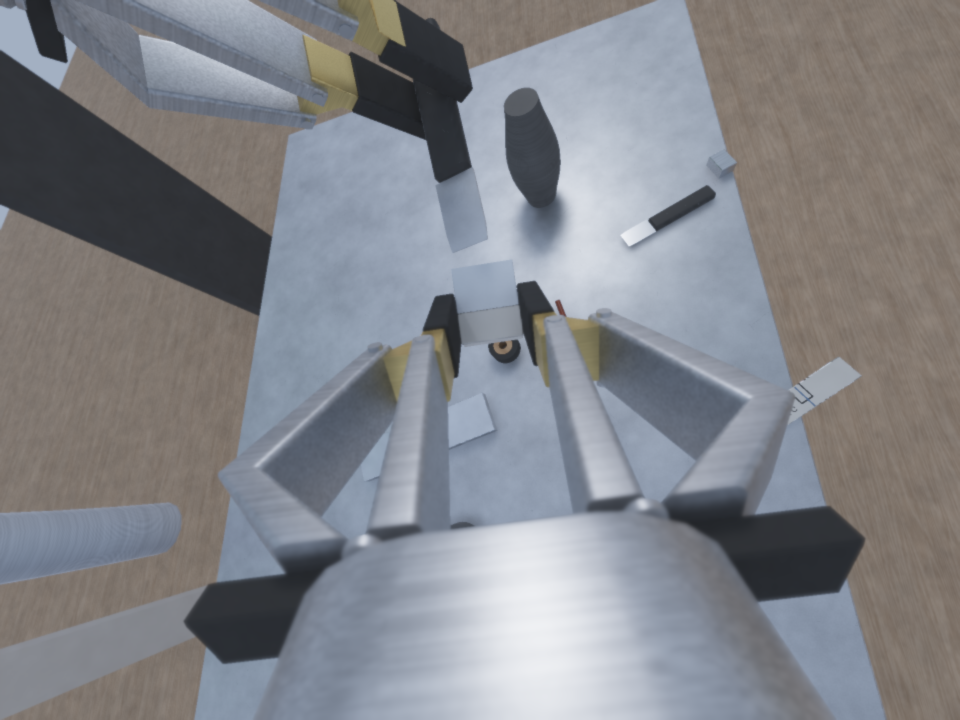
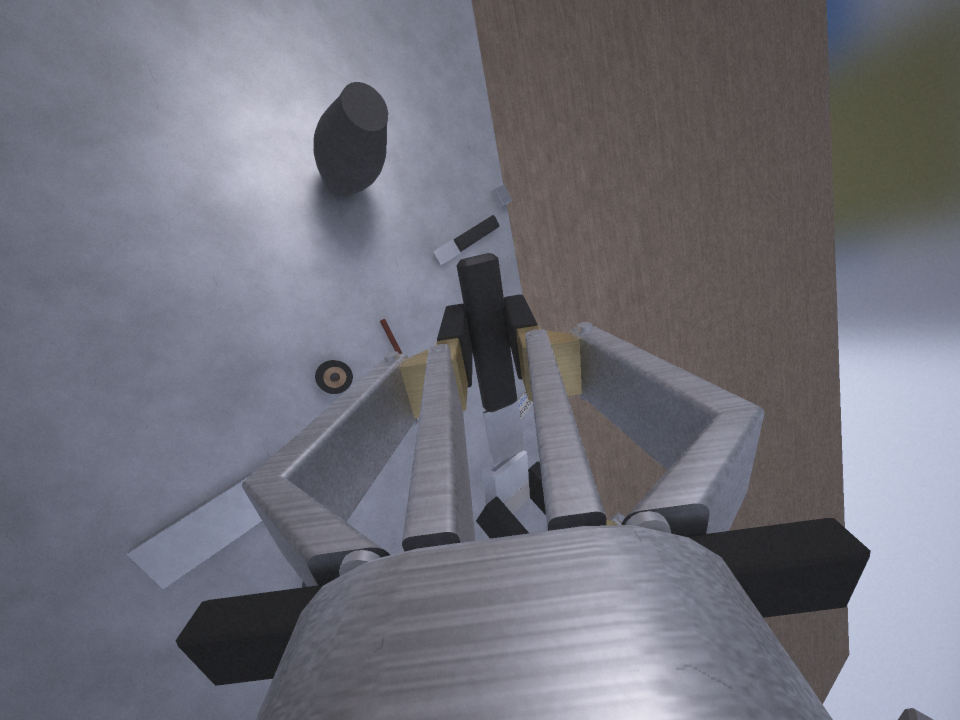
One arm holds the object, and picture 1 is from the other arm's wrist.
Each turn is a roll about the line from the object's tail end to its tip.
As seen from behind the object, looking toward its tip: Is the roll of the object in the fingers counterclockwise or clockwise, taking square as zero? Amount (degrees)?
25° counterclockwise

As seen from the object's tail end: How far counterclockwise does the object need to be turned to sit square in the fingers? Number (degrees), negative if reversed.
-25

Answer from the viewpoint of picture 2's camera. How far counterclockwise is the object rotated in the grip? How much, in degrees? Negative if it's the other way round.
25
